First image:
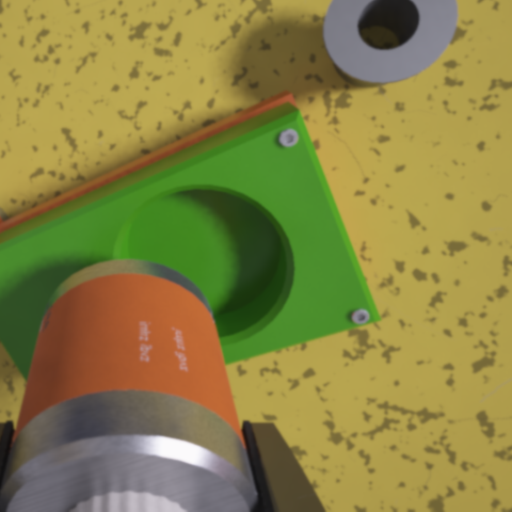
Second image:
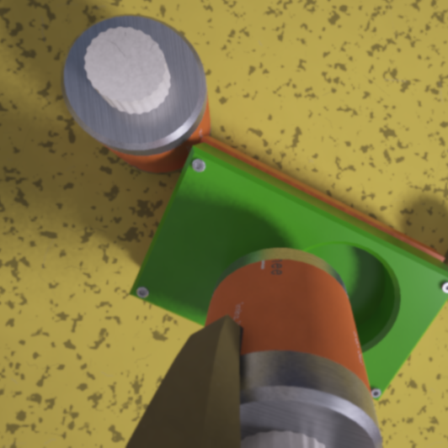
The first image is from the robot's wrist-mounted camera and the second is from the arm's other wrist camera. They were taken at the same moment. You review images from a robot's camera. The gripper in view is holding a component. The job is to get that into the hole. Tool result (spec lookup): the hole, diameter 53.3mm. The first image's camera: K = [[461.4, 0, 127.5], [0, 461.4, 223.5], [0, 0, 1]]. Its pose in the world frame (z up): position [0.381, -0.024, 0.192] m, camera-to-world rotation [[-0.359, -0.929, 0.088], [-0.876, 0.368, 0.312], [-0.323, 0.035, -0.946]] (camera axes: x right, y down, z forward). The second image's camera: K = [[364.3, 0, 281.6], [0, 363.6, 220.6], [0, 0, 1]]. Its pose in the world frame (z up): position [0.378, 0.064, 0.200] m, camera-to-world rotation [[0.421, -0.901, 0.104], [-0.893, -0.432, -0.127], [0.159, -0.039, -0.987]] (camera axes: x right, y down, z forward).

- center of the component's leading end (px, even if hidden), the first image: (128, 326)
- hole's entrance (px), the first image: (200, 271)
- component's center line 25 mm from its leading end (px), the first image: (128, 390)
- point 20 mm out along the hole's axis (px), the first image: (197, 302)
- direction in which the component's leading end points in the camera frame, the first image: [0.00, -0.48, 0.88]
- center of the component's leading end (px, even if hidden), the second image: (280, 300)
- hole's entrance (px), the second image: (335, 303)
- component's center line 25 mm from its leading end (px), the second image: (279, 351)
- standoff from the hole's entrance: 13.5 mm
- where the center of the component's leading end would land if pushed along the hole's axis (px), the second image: (280, 285)
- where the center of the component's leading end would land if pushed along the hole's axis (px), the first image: (135, 304)

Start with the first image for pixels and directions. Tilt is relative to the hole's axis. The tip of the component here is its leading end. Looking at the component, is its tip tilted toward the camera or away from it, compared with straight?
toward

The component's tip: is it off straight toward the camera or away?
Toward, by 6.4°.

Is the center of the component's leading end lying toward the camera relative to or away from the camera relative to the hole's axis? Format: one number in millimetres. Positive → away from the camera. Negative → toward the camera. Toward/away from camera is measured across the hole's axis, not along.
17.5

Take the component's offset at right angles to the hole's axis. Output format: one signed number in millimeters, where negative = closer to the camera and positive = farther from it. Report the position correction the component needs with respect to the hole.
-17.5

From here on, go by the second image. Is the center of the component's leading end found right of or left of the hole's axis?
left

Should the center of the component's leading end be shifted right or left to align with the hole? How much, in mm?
22.2 mm right
